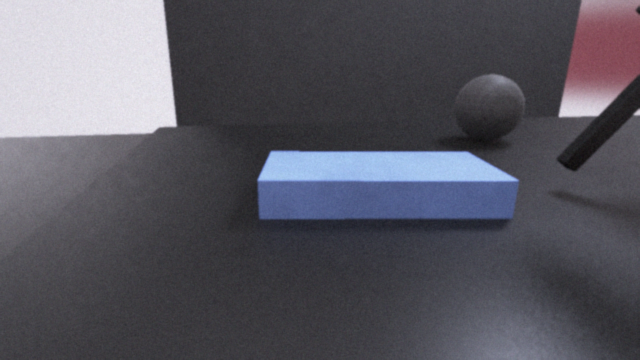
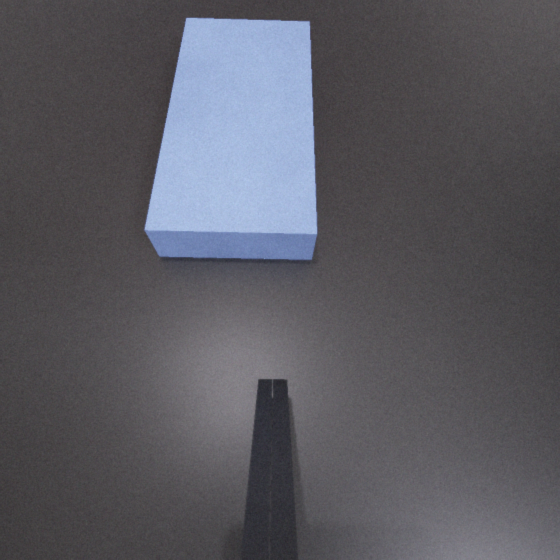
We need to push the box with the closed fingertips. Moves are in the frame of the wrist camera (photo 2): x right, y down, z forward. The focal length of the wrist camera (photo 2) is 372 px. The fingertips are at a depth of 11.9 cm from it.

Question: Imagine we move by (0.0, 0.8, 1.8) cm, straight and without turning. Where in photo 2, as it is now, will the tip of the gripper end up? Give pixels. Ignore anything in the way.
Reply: (272, 400)

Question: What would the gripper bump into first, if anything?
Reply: The table

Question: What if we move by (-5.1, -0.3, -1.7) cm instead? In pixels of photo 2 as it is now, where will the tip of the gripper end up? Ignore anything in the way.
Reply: (85, 400)
